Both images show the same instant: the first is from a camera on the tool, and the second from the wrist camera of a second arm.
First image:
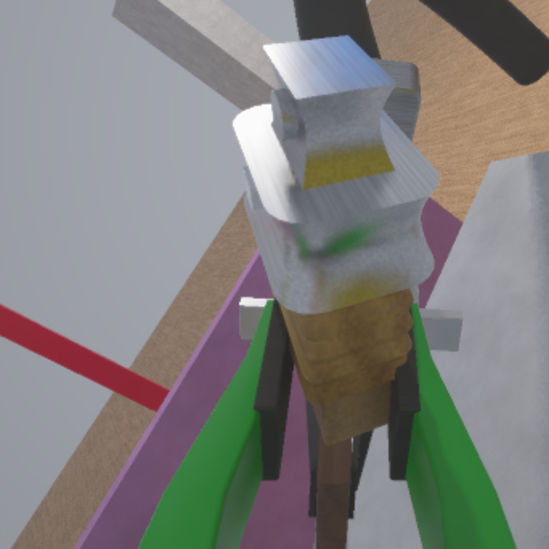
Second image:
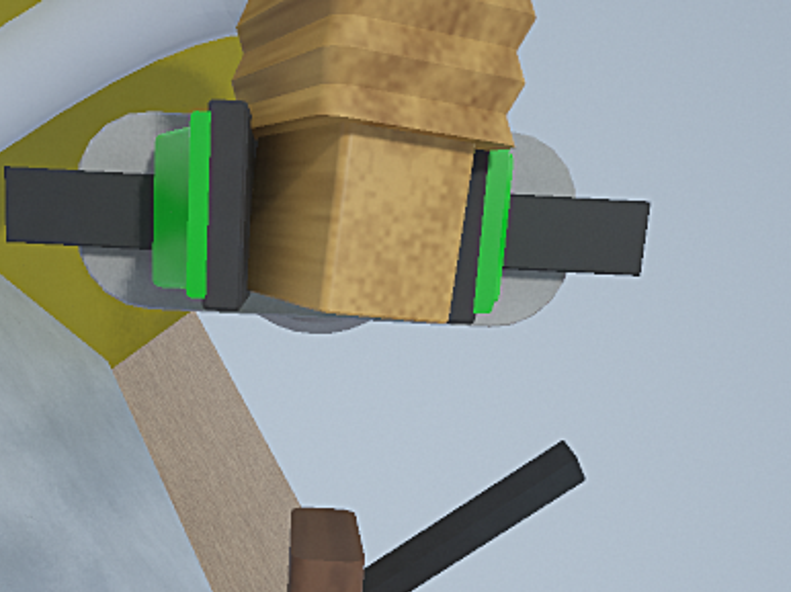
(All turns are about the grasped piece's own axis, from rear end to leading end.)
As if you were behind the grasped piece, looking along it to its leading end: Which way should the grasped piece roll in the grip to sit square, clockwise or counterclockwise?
Clockwise

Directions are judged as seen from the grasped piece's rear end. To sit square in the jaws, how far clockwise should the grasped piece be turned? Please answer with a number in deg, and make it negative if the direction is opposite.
20

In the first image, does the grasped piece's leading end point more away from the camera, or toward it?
Away
